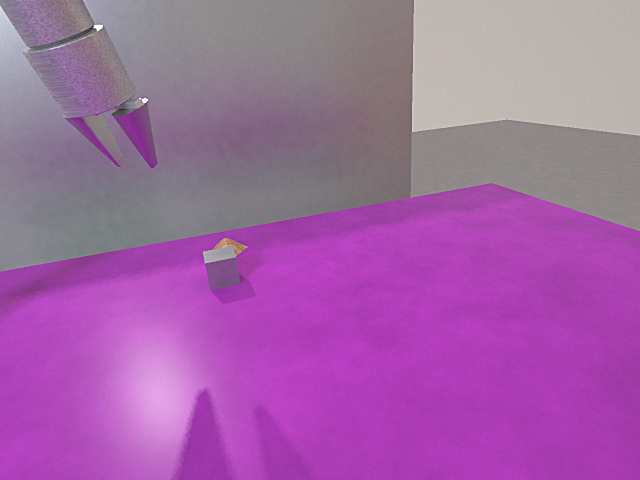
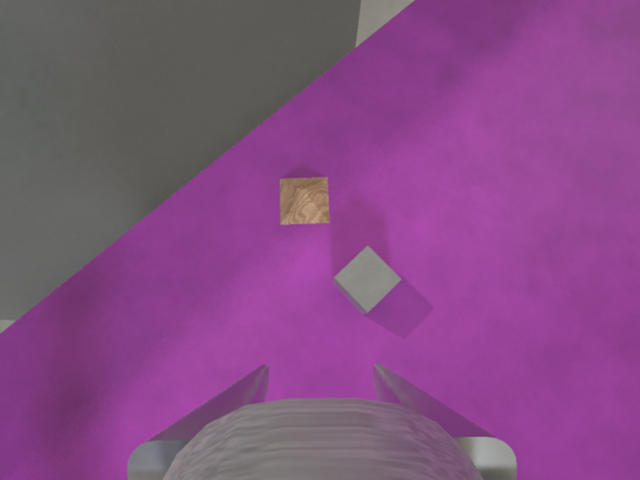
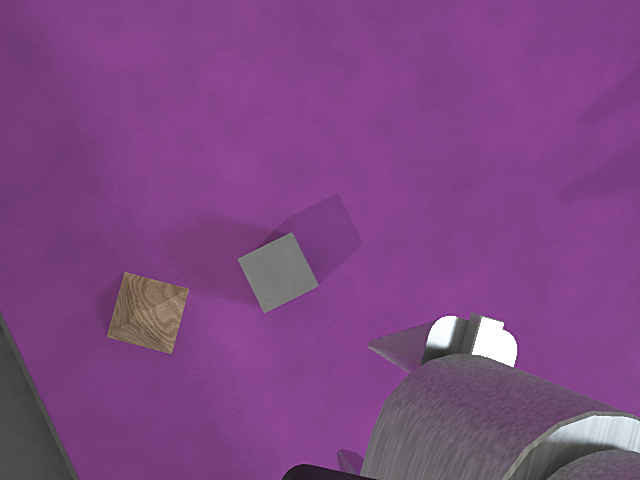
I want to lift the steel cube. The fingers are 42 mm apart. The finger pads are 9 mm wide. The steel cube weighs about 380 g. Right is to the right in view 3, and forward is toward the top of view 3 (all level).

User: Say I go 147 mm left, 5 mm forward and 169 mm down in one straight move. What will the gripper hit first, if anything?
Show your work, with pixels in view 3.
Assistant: Path of the gripper's tip: [361, 399] to [129, 339]
Height above the table: 158 mm to -11 mm
After 191 mm, a finger hits the wooden pyramid at [155, 311].
Answer: The wooden pyramid
